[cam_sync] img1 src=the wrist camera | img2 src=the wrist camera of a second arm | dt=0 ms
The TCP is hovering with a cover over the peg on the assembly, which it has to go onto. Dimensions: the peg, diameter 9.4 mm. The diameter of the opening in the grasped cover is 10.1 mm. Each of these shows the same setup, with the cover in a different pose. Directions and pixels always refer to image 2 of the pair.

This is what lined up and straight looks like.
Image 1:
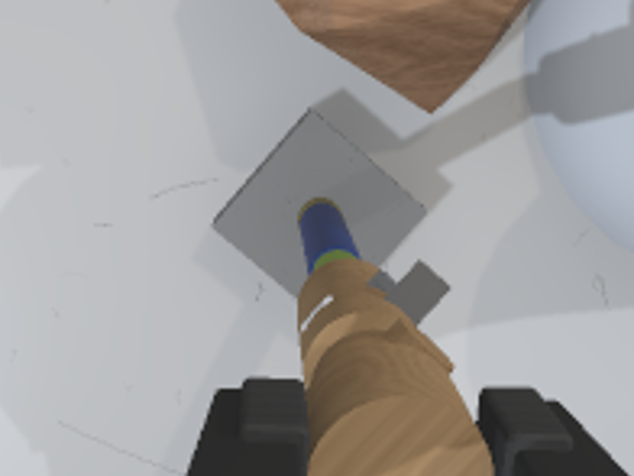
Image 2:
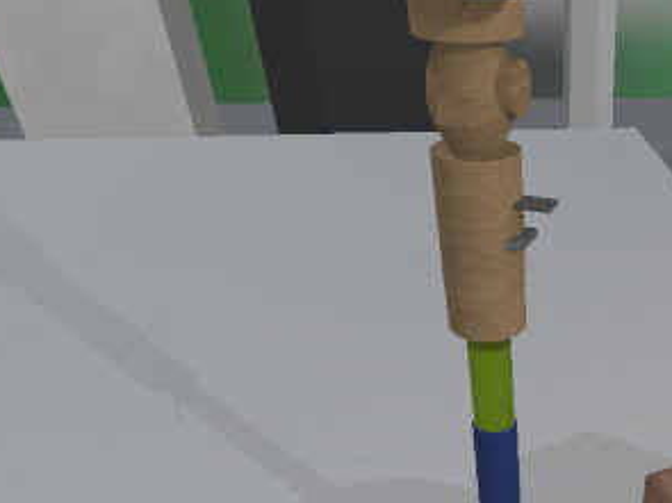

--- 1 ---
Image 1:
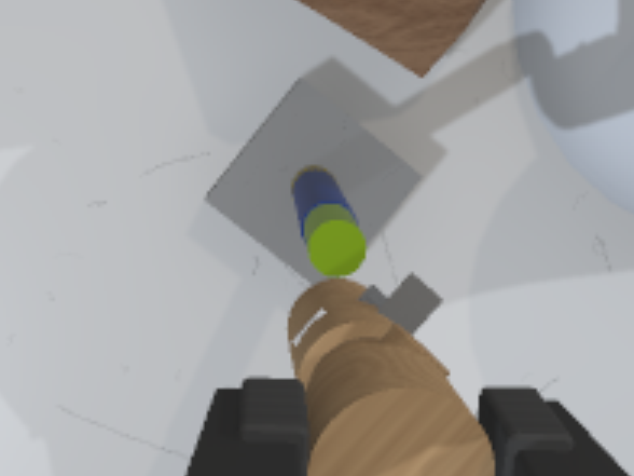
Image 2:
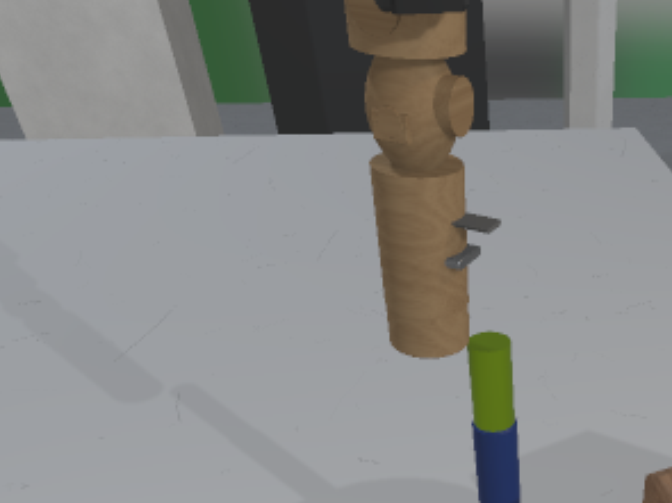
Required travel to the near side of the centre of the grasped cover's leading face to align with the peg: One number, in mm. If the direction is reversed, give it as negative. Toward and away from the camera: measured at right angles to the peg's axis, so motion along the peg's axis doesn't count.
-2.5
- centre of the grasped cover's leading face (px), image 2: [430, 339]
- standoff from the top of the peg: 2.4 mm

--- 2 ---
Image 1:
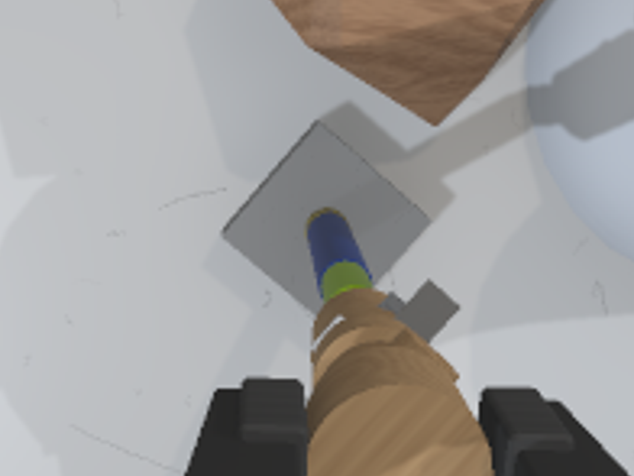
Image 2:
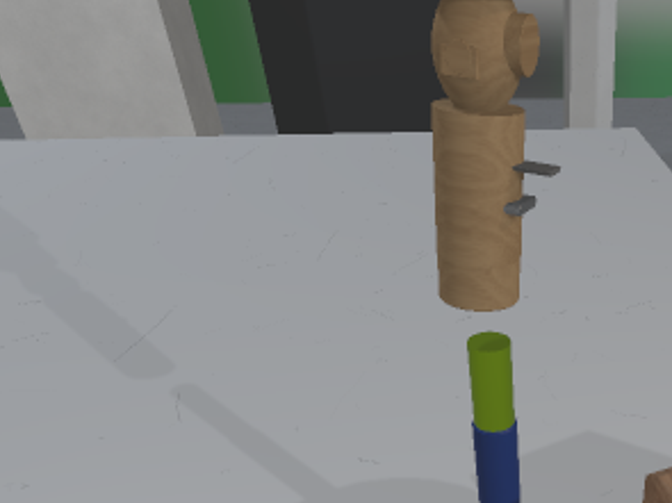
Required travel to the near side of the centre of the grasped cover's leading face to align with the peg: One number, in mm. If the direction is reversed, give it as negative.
-0.8
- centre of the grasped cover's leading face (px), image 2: [479, 297]
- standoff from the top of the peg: 10.3 mm

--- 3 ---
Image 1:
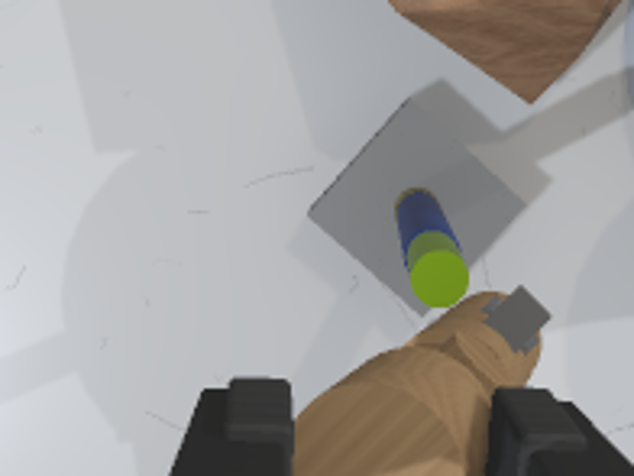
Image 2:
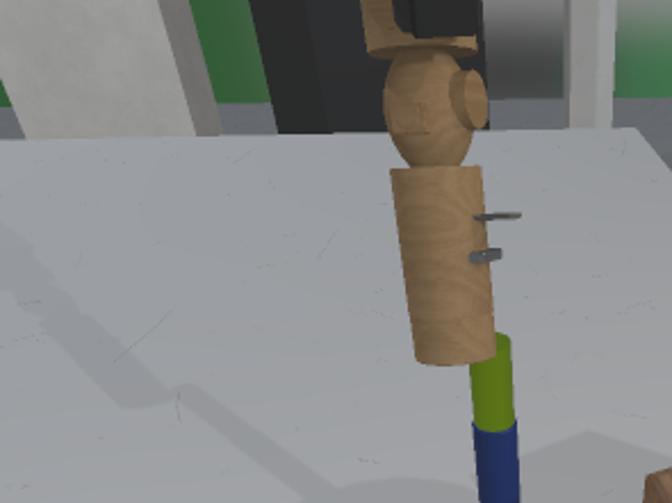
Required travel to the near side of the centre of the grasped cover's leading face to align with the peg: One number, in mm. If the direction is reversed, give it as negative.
-10.6
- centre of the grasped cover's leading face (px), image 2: [456, 357]
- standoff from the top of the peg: 2.4 mm

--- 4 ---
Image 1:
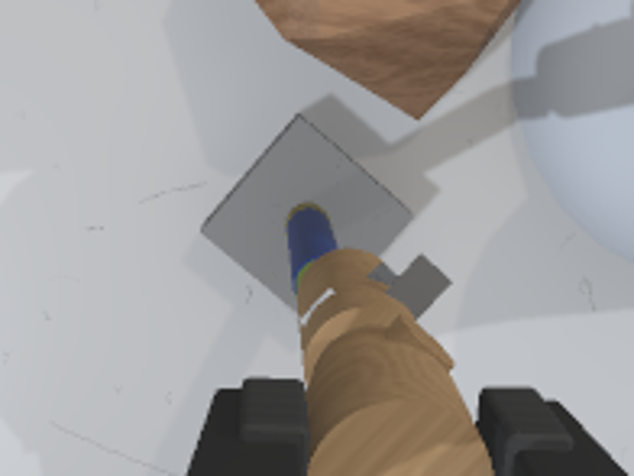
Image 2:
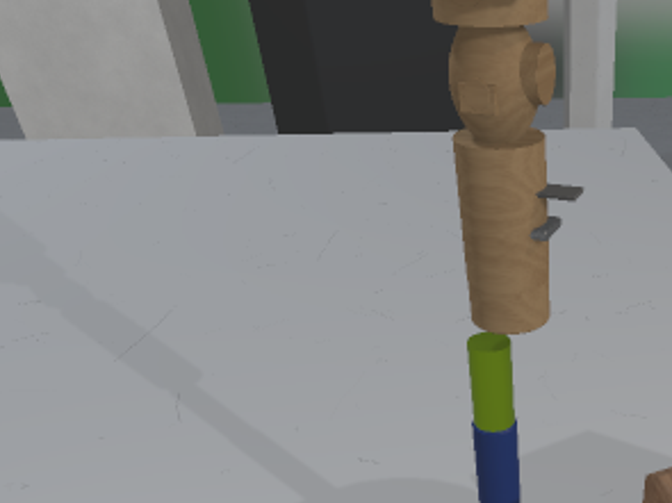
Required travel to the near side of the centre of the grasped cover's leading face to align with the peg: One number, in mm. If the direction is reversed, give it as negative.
-1.7
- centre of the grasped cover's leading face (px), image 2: [510, 317]
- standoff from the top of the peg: 6.2 mm
